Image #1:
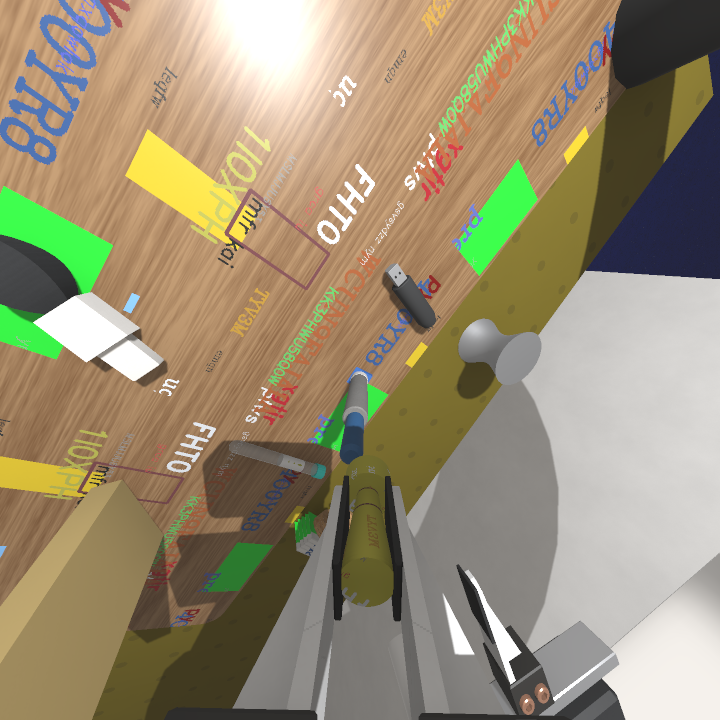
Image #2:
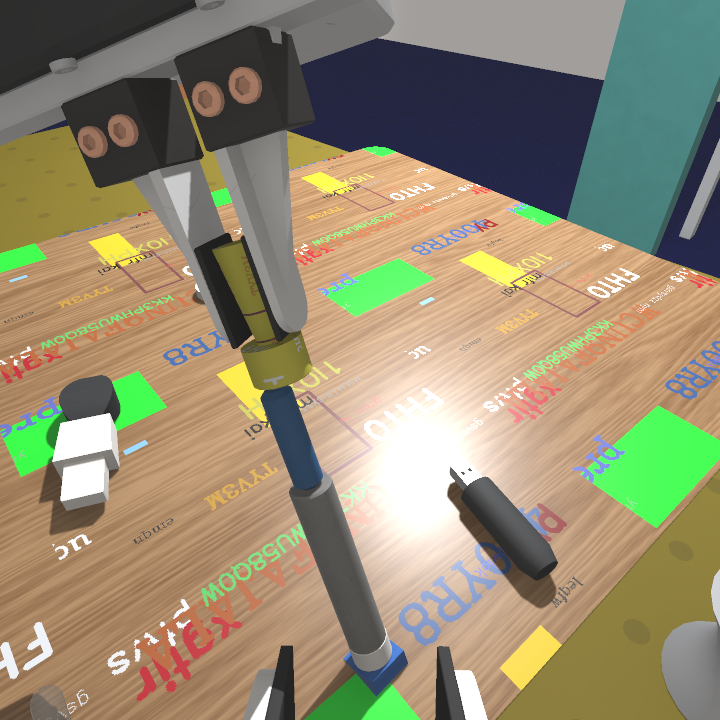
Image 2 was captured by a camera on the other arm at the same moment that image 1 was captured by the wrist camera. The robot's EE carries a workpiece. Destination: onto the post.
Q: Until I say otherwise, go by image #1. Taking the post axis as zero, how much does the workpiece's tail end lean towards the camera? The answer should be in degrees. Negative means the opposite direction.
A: +3

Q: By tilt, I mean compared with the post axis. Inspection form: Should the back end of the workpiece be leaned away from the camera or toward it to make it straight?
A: The back end should be leaned 3° away from the camera.

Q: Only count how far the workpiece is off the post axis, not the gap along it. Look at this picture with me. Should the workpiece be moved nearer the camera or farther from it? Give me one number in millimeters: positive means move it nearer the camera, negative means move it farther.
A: +3.5 mm

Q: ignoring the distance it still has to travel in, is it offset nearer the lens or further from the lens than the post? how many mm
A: further from the lens, 3.5 mm
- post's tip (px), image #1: (351, 457)
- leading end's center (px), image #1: (368, 475)
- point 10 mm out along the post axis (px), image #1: (349, 476)
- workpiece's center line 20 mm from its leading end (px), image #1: (367, 525)
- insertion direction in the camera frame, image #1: [0.02, -0.19, 0.98]
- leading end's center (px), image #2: (283, 376)
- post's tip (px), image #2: (274, 388)
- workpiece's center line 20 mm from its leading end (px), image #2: (256, 298)
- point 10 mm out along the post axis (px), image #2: (261, 352)
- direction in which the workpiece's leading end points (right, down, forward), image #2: [0.27, 0.91, 0.32]
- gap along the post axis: 4.4 mm
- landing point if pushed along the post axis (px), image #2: (289, 392)
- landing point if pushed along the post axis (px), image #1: (367, 466)
